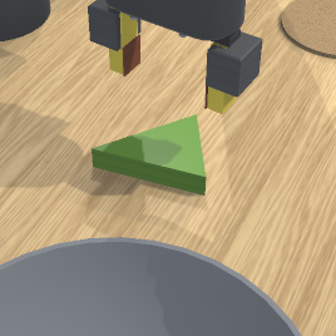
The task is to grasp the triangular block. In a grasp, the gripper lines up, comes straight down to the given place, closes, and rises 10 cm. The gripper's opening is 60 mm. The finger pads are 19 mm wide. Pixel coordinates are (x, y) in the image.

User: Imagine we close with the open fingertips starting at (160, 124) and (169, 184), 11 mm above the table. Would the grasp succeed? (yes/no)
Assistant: yes
